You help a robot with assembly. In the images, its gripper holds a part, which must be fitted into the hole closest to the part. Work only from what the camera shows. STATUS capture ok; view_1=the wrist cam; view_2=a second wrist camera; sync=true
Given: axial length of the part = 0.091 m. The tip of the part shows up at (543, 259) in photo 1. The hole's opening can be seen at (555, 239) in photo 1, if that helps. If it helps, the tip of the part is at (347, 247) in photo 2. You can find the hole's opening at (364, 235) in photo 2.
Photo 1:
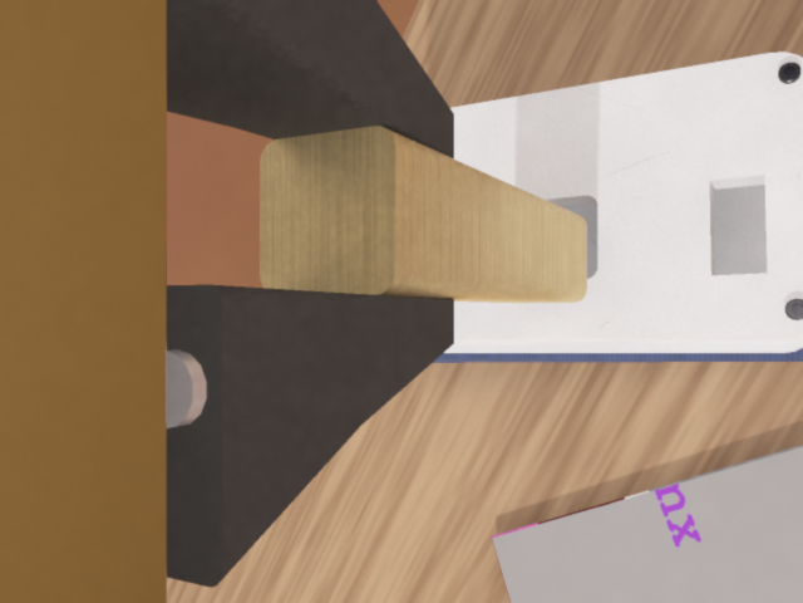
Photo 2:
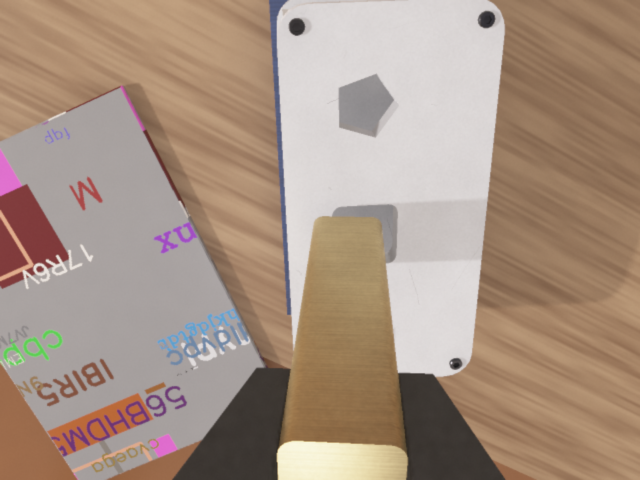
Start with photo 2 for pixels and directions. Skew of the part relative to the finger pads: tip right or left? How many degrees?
0°

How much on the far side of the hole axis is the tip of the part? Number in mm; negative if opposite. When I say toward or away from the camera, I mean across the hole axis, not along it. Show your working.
Photo 2: tip at (347, 247), hole at (364, 235)
Photo 1: tip at (543, 259), hole at (555, 239)
Let g be the gap along the axis, d the offset away from photo 2's camera, and s the offset to the right in photo 2
s ≈ -6.3 mm
In photo 2 it looks 1.7 mm out along the axis: 0.43 g + 0.9 d + 0.04 s = 1.7
In photo 1 it looks -0.5 mm out along the axis: 0.35 g - 0.57 d + 0.75 s = -0.5
Solving: g = 8.8 mm, d = -2.0 mm
=> -2.0

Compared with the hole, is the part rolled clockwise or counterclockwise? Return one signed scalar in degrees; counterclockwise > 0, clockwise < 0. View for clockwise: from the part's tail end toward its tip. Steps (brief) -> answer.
Across its tip, its midline runs from (313, 247) to (380, 248)
Matched to the hole, that would run from (313, 247) to (380, 247)
So it's rolled about 2° clockwise
=> -2

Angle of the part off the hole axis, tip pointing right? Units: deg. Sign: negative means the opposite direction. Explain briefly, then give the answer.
Tip at (347, 247)
50 mm back along its center line: (344, 344)
If it were straight, that would be at (371, 343)
The difference has a component of 25.4 px left
At about 4.49 px/mm, that's 25.4 / 4.49 = 5.7 mm
Its tail end leans asin(5.7 / 50) = 7° that way, so its tip points right
=> +7
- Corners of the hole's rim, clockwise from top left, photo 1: (515, 202), (598, 193), (598, 278), (514, 282)
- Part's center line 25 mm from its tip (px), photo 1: (506, 251)
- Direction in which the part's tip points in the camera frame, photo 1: [0.48, 0.00, 0.88]
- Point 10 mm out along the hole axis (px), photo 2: (369, 249)
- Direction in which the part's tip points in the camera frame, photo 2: [0.06, -0.43, 0.90]
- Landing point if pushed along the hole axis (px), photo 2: (343, 235)
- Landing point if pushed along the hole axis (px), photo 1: (554, 265)

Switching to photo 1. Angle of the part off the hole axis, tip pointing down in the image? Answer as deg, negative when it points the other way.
-7

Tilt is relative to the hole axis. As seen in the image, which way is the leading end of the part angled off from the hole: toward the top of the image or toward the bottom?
top

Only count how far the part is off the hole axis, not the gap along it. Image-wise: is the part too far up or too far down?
Too far down
